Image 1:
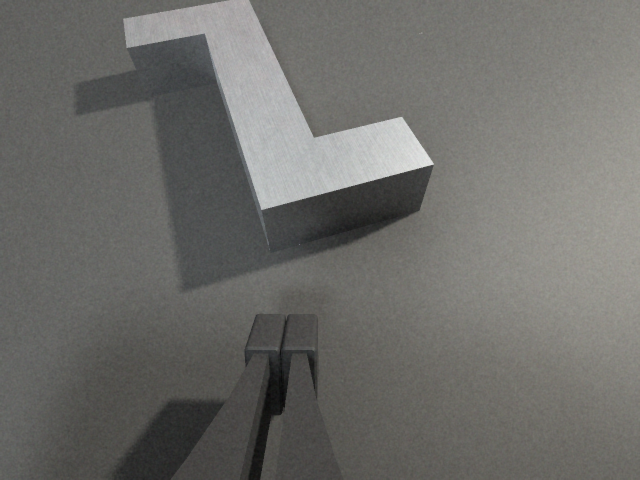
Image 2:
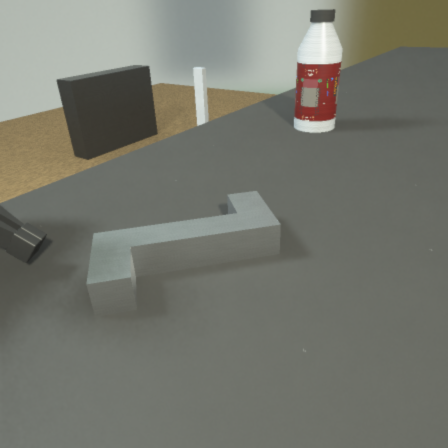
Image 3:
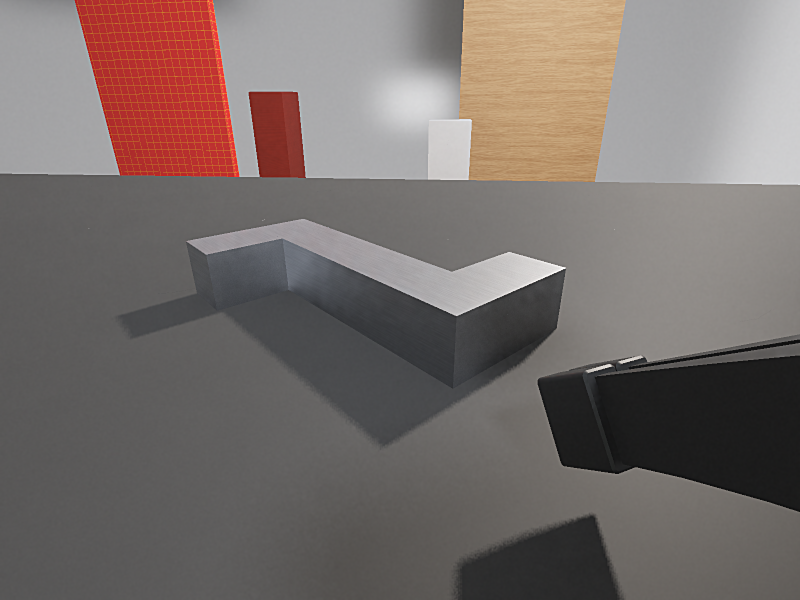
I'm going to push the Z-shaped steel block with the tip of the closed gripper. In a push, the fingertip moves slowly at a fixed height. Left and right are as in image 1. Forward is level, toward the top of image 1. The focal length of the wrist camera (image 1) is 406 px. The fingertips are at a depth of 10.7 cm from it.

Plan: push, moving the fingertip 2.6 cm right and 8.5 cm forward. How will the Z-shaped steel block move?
It slides, and turns counterclockwise by about 20° (seen from above).
